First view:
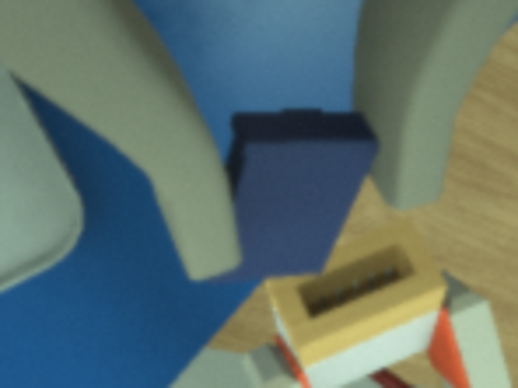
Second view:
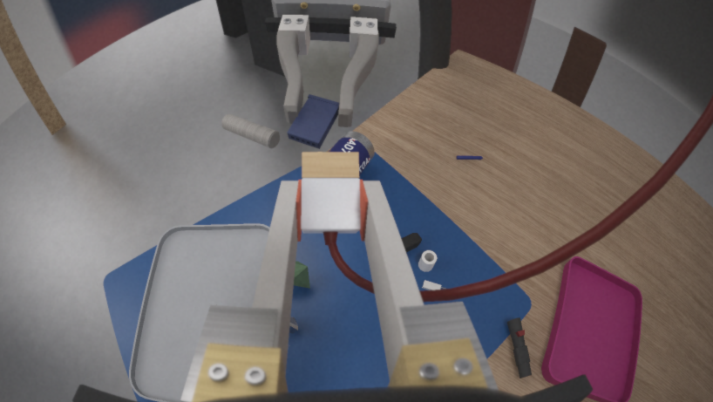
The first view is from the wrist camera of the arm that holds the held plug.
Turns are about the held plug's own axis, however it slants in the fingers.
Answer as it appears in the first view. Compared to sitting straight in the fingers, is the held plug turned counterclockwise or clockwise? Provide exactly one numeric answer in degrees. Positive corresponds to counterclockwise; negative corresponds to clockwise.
-3
